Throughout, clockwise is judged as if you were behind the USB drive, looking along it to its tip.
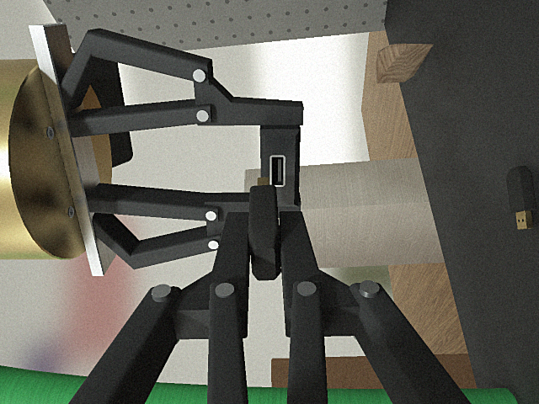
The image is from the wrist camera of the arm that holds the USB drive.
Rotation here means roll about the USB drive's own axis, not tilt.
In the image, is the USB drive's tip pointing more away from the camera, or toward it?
away
